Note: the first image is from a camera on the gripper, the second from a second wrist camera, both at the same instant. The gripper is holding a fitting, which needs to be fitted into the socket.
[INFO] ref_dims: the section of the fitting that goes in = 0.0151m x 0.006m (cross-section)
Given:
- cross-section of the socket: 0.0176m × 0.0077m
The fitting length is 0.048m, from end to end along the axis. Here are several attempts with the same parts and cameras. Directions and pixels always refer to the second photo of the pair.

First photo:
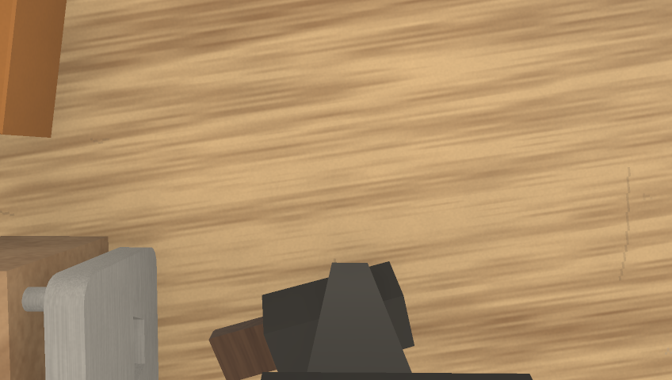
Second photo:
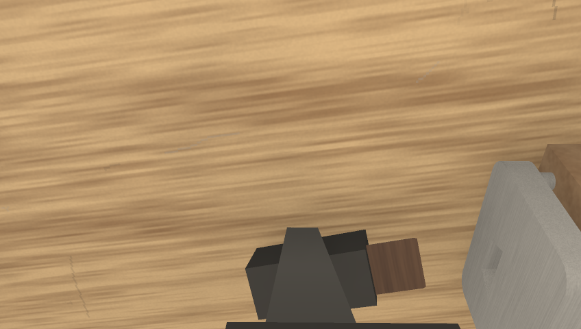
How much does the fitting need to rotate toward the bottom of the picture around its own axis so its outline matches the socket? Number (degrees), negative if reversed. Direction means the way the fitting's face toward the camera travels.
23
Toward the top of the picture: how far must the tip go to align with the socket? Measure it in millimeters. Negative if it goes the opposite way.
-1.5
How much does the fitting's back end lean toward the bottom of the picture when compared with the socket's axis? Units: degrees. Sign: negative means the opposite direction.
9
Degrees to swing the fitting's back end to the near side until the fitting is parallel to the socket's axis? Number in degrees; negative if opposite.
13
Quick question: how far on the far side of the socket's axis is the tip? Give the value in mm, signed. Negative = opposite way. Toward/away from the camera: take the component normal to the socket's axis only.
-1.1

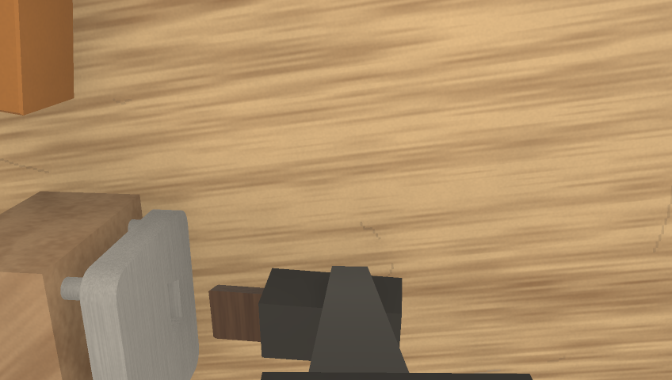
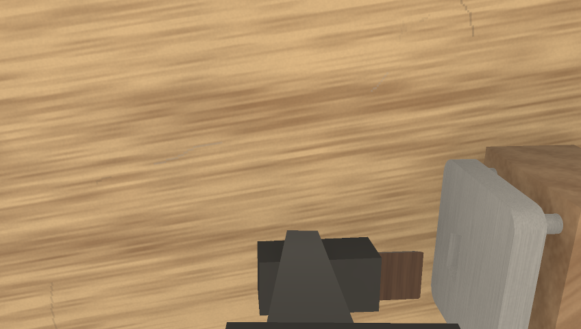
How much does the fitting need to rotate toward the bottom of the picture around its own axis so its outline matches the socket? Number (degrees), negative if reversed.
6
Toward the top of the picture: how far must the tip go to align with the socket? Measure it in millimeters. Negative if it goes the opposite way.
4.3
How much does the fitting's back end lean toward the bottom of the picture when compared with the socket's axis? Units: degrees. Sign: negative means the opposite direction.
0
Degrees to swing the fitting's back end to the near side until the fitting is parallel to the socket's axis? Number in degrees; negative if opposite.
-1
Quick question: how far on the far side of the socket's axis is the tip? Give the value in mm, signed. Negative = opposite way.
-2.2

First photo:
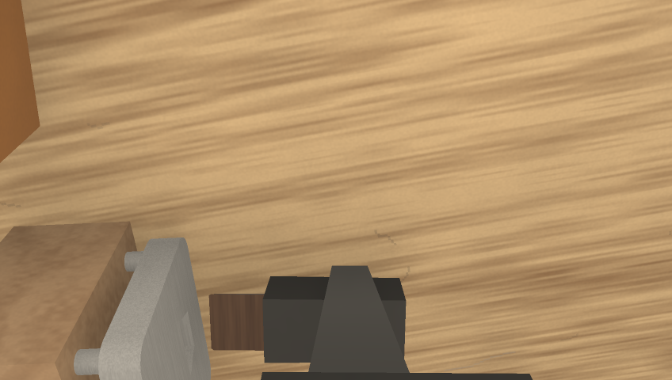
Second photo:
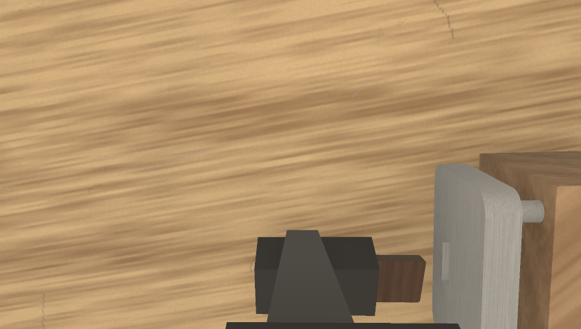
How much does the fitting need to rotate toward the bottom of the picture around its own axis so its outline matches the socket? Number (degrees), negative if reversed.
-17
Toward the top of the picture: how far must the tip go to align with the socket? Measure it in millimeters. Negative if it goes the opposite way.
2.6
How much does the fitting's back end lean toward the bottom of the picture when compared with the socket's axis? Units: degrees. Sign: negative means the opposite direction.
-1
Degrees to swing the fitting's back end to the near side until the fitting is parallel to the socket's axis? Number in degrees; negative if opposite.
-3
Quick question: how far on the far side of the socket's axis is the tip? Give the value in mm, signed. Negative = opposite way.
4.4

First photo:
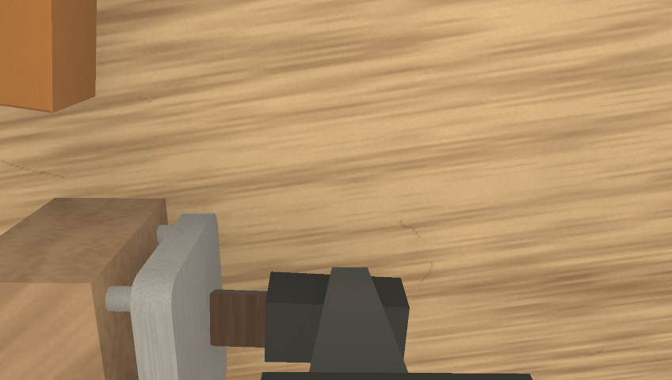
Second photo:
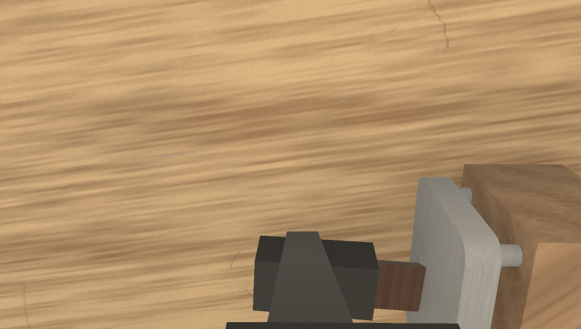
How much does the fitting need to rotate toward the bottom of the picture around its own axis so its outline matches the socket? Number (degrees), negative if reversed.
1
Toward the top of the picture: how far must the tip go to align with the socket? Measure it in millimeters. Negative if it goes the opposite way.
1.7
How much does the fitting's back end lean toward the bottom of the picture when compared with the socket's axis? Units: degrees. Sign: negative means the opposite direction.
-4
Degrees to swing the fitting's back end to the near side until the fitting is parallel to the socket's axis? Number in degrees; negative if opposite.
0
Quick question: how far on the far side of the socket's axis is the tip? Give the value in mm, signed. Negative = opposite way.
-0.4

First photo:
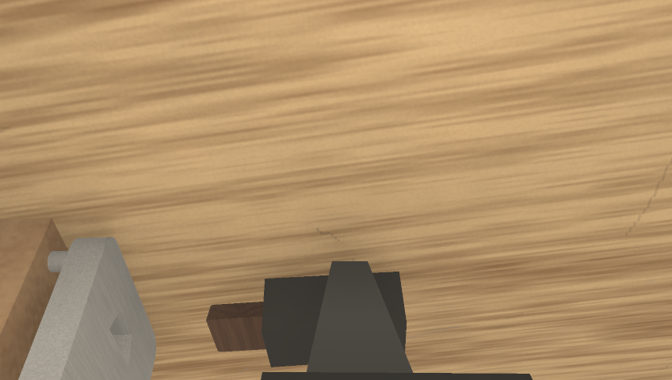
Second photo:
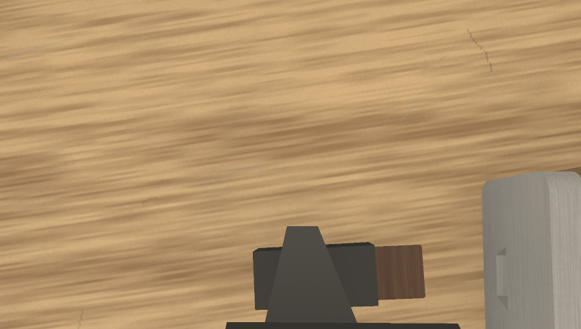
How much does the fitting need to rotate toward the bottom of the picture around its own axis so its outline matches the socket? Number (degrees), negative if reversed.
0
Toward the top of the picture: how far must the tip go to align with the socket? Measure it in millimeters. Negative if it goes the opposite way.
-1.8
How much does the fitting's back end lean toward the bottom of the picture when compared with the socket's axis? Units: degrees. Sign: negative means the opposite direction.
3
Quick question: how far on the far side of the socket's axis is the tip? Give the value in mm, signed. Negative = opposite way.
2.6

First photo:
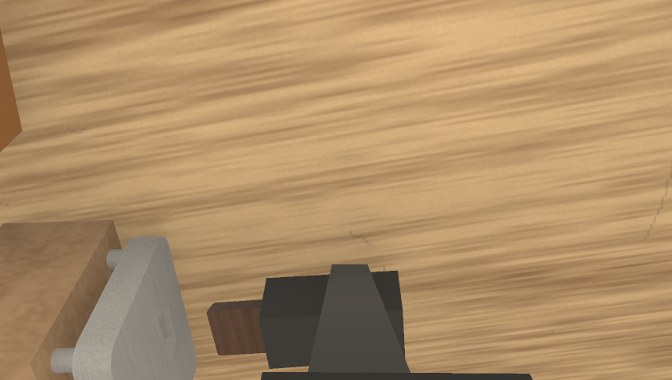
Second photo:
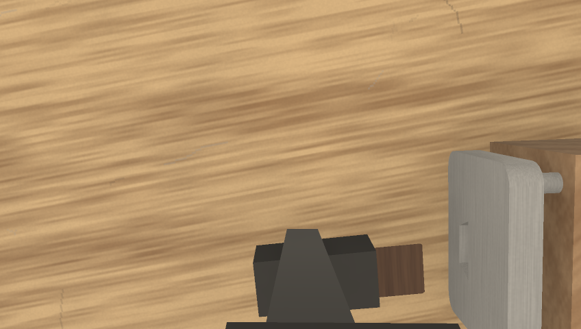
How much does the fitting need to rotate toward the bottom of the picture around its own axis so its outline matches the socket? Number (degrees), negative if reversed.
-3
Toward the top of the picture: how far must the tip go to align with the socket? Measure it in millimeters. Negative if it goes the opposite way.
4.6
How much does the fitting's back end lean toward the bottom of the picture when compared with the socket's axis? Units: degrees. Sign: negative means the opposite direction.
3
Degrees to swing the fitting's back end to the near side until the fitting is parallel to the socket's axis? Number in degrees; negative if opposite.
1
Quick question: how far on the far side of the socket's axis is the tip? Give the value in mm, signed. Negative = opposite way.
-0.6
